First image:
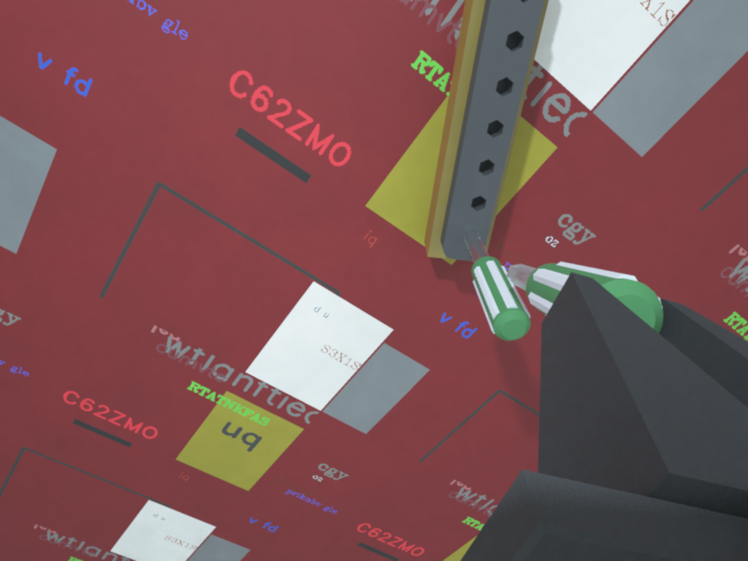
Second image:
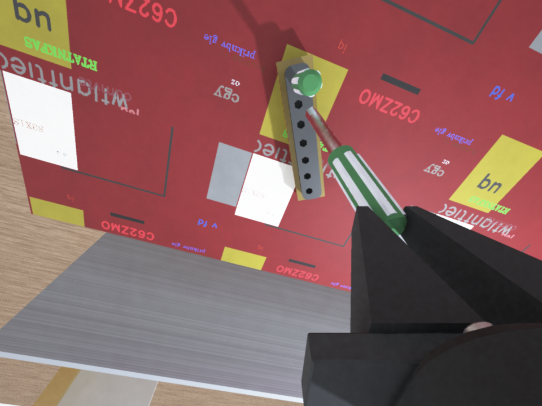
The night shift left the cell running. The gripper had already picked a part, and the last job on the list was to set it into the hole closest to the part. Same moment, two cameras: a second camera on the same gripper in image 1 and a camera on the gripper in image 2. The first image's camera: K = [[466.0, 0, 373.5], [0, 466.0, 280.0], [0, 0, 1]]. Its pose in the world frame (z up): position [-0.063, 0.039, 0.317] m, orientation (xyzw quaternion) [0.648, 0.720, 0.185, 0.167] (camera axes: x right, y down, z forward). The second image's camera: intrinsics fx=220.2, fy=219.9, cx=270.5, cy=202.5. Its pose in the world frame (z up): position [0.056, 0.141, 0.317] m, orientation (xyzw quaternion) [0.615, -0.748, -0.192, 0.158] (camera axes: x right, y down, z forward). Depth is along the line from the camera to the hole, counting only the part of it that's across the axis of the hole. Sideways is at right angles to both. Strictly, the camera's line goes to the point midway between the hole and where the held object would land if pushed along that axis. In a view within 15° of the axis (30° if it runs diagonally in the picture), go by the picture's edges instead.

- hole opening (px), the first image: (478, 203)
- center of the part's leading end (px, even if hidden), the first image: (516, 273)
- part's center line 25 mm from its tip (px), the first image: (529, 278)
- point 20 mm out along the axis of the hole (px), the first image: (485, 215)
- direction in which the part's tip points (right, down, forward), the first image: [0.10, -0.10, 0.99]
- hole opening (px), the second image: (298, 104)
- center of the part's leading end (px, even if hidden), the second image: (310, 112)
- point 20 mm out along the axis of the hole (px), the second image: (300, 106)
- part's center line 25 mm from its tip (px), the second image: (321, 128)
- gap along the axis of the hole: 90 mm
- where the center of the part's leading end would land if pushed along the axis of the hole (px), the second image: (298, 102)
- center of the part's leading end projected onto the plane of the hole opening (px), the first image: (478, 206)
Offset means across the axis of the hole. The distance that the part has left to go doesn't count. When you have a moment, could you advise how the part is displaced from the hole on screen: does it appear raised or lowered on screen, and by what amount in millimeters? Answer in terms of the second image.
Raised, 2 mm
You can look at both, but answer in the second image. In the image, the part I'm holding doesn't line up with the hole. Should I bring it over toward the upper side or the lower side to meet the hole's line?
lower
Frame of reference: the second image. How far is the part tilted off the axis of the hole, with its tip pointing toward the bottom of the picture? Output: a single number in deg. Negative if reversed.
-20
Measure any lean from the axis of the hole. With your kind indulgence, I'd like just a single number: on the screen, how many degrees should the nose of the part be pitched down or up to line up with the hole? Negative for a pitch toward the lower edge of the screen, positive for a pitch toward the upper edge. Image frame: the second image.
-20°
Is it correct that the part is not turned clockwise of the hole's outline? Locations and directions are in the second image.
No
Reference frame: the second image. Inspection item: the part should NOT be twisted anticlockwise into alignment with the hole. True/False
False
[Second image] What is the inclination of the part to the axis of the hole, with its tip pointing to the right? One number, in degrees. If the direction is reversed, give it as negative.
-12
